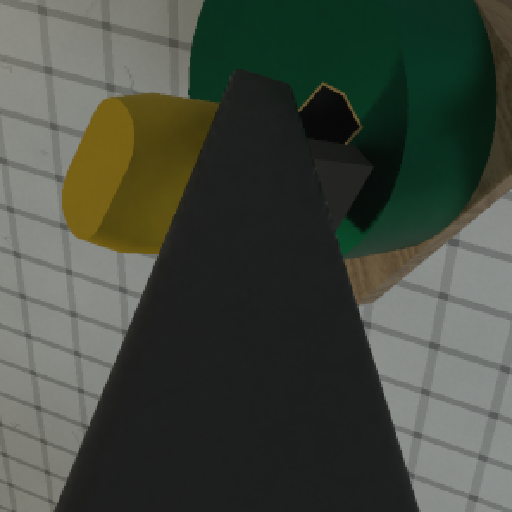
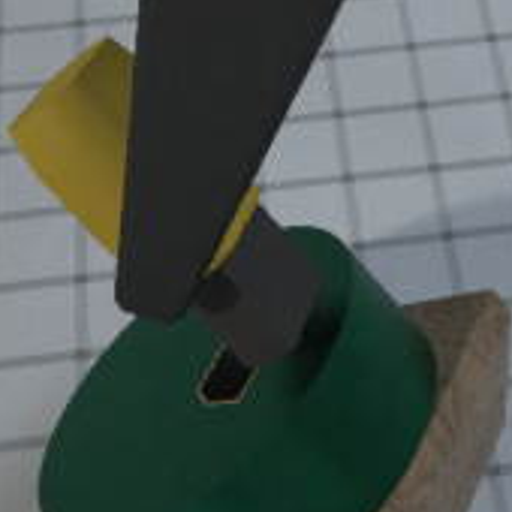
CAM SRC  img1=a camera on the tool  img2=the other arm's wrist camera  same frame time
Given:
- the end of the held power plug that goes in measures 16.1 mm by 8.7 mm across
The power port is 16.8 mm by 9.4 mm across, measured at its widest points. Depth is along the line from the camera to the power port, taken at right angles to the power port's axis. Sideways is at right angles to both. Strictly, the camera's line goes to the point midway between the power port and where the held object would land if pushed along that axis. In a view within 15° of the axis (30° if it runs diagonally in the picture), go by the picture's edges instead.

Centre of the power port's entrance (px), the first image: [316, 133]
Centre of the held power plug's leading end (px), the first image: [332, 193]
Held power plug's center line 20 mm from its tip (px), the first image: [226, 182]
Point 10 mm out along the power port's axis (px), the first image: [265, 137]
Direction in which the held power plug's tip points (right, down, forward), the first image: [0.79, 0.11, 0.60]
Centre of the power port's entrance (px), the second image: [243, 351]
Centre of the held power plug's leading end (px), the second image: [285, 327]
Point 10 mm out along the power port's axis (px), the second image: [193, 301]
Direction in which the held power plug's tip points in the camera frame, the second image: [0.61, 0.73, 0.31]
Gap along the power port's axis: 3 mm
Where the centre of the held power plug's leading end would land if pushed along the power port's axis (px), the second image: [298, 341]
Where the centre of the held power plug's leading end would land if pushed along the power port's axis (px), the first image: [346, 191]
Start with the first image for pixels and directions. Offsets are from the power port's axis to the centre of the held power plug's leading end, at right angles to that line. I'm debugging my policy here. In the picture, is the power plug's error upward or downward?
Downward
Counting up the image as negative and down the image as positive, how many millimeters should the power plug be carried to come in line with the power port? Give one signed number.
-9 mm
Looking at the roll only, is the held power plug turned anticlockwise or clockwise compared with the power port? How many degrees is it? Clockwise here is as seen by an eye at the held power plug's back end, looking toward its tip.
21.1 degrees anticlockwise
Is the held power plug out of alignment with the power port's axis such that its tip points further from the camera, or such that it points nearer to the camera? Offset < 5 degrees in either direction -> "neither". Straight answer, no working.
neither
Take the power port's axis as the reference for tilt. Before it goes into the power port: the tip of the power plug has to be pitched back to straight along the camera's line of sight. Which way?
Toward the lens
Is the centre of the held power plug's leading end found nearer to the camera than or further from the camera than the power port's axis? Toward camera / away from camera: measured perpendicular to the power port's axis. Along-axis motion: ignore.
Nearer
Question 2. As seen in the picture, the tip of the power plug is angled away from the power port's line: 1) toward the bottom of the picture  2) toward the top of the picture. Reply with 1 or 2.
1
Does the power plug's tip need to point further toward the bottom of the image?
No
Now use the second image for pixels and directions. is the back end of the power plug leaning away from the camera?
yes
